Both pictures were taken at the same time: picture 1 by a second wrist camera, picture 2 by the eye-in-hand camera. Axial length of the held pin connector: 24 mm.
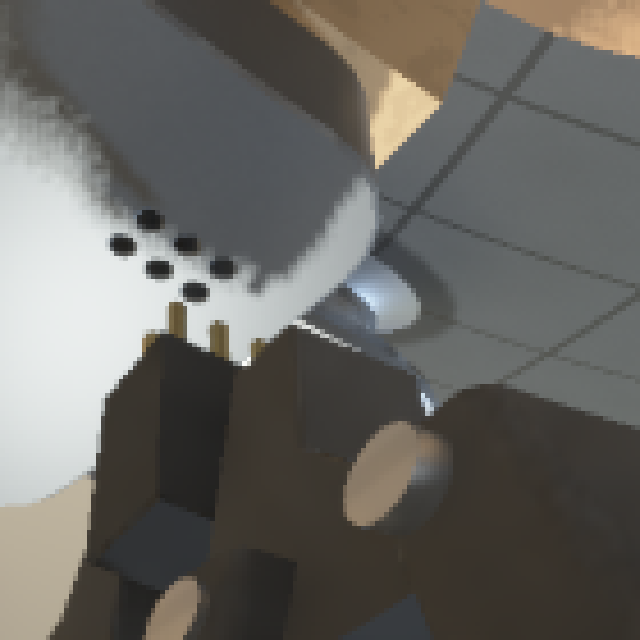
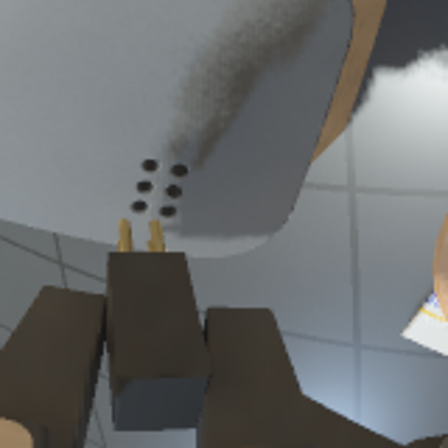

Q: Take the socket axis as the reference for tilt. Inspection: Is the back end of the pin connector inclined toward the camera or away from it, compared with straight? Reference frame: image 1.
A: The back end is inclined 6° toward the camera.
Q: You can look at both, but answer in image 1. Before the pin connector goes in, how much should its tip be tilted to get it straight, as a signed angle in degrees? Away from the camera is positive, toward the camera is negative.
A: -6°
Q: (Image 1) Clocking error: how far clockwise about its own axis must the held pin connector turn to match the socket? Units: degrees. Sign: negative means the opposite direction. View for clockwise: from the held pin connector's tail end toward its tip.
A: 7
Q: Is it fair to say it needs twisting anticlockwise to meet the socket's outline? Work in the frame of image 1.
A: No
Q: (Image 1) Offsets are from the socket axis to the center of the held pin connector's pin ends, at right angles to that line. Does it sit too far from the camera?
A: Yes.
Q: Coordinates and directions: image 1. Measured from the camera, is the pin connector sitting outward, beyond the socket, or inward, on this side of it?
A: Outward
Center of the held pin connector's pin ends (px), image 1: (206, 341)
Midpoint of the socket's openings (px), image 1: (172, 257)
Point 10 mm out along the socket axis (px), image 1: (156, 337)
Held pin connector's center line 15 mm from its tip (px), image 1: (209, 469)
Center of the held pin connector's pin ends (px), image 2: (137, 242)
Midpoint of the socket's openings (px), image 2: (159, 189)
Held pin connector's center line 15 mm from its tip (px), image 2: (150, 337)
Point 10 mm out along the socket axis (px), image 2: (157, 242)
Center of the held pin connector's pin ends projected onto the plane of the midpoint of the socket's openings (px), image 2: (139, 215)
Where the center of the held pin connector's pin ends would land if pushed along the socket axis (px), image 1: (211, 300)
